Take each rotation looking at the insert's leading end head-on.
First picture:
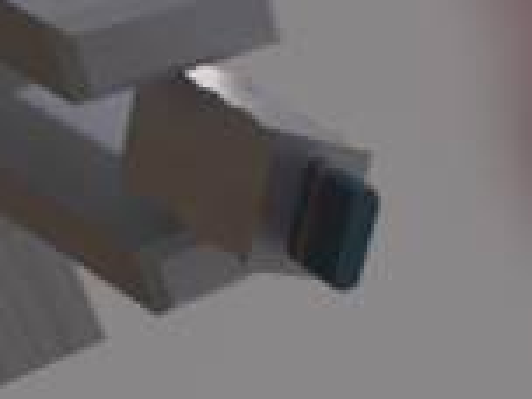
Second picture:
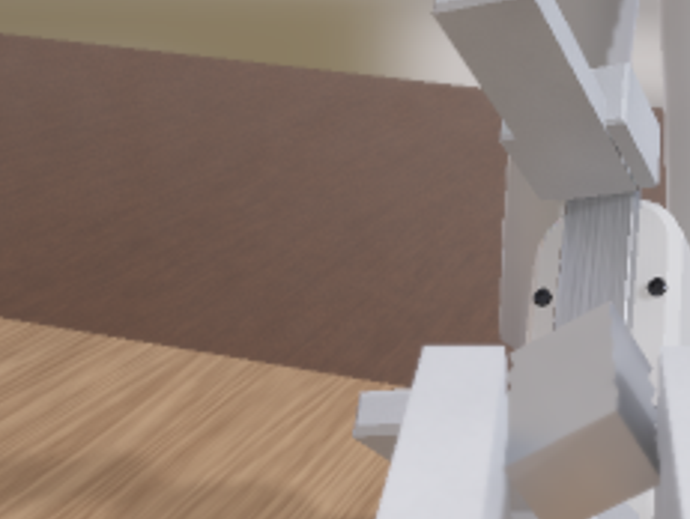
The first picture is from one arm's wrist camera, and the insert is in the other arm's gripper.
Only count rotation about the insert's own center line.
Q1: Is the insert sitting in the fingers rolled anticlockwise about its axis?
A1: no
